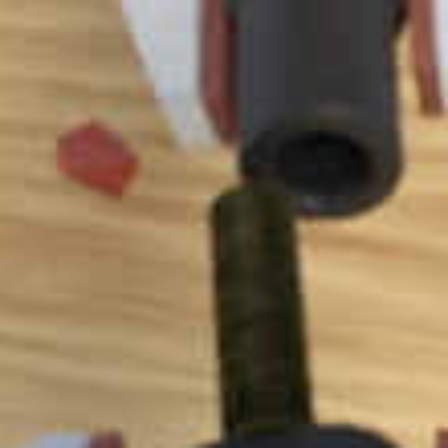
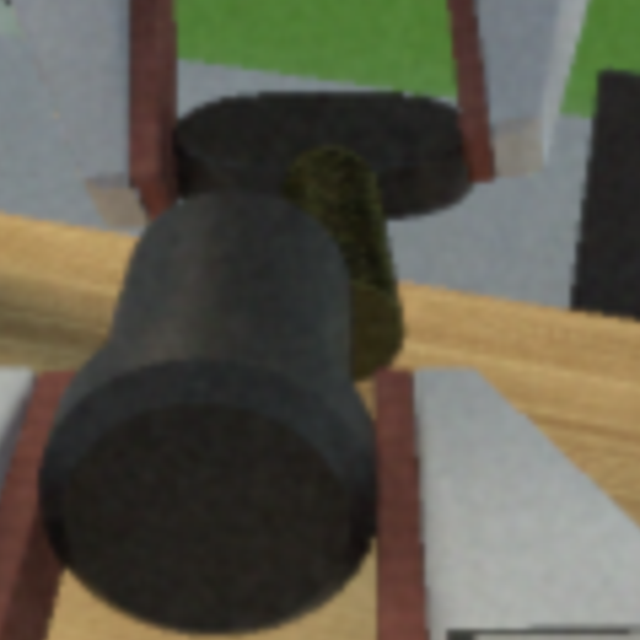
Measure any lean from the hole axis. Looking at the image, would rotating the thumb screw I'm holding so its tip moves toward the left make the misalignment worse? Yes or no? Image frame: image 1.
Yes

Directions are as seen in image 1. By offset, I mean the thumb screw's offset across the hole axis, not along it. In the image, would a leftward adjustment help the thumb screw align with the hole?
No

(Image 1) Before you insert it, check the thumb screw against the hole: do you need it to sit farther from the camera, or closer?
Closer

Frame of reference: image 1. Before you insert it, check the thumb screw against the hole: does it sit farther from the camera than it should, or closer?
Farther
